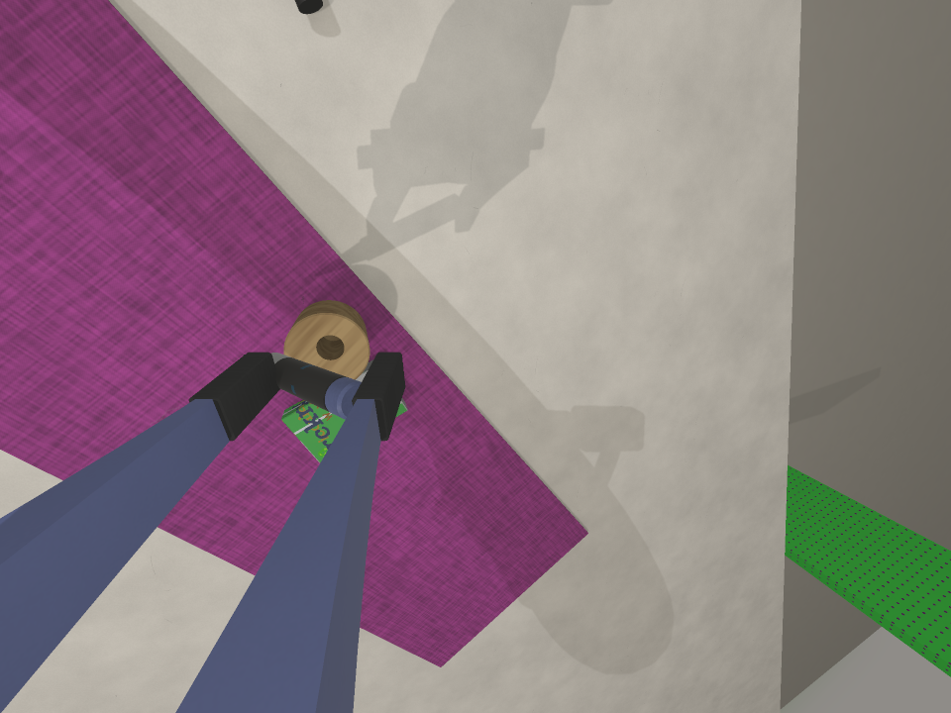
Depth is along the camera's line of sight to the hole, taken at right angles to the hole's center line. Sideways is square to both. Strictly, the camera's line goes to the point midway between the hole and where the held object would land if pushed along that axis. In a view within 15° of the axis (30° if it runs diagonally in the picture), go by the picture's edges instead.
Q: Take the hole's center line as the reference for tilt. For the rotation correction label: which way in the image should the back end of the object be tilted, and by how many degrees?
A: Left, 28°

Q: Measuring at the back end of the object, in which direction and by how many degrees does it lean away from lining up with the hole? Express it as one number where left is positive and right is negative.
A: -28°

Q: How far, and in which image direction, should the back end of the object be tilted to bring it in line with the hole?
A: 28° to the left

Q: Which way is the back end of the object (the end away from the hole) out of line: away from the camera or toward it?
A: Toward it

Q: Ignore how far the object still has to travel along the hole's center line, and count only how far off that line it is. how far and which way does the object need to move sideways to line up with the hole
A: 34 mm right
